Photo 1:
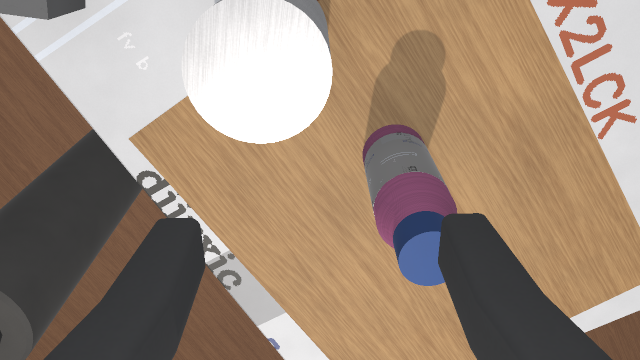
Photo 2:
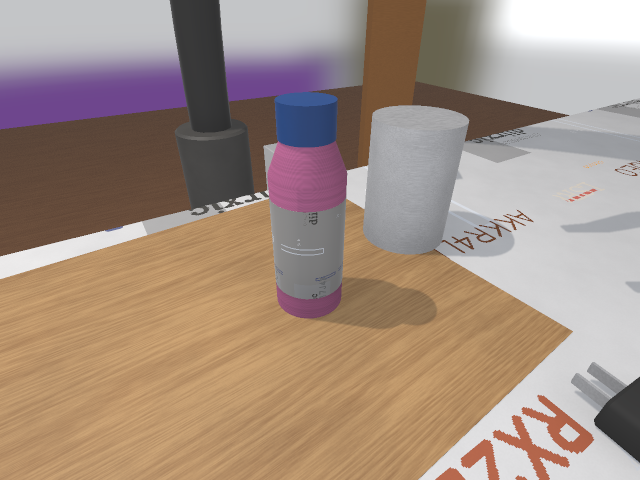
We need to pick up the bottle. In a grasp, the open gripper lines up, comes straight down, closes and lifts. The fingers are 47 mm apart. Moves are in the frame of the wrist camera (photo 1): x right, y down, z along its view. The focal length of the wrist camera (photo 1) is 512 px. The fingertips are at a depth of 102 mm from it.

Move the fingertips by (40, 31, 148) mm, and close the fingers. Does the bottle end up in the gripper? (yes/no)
no
